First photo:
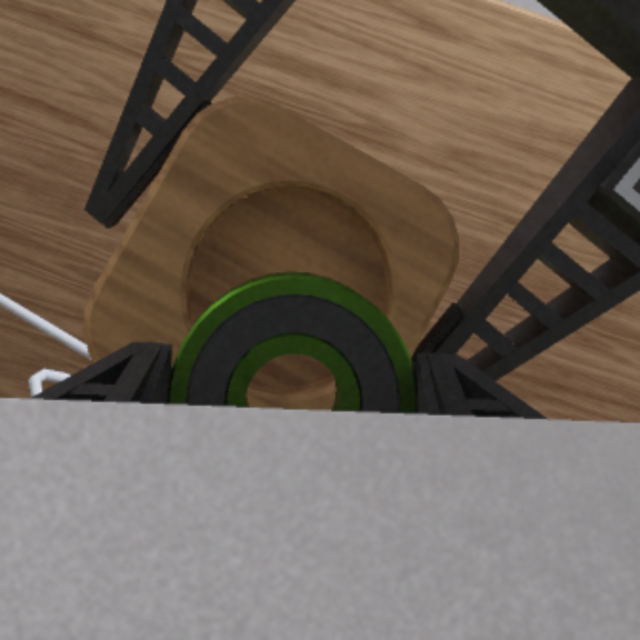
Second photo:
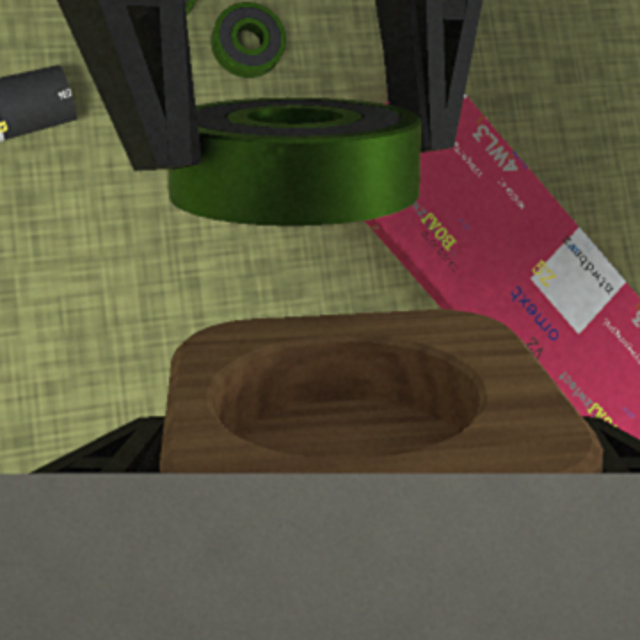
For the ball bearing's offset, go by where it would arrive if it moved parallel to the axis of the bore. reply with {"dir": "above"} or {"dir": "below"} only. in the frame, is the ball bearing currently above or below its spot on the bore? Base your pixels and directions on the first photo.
{"dir": "below"}

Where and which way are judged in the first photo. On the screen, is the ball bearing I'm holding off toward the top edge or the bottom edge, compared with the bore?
bottom

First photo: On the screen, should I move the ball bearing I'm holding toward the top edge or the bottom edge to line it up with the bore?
top
